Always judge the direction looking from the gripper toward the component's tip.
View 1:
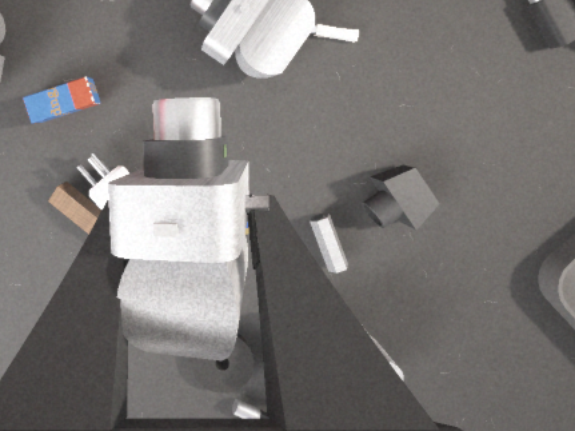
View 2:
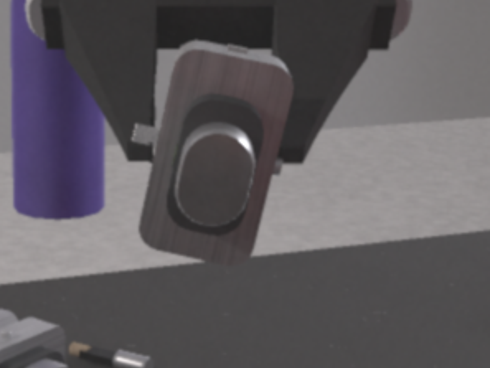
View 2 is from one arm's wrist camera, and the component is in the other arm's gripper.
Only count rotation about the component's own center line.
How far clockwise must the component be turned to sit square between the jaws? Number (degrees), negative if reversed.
12
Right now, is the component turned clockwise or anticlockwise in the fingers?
anticlockwise
